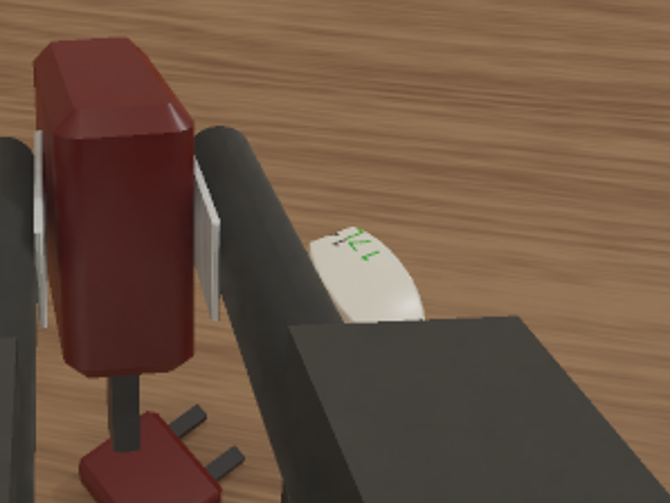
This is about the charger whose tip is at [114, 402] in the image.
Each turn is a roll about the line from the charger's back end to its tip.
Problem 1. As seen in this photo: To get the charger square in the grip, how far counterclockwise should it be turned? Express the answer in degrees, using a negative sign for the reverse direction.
-4
